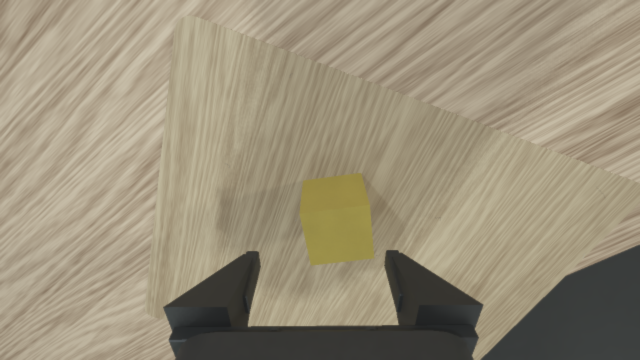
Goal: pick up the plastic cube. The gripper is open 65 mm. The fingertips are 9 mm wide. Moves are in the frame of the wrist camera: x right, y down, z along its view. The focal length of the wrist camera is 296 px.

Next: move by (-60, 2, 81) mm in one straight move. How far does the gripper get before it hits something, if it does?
About 37 mm
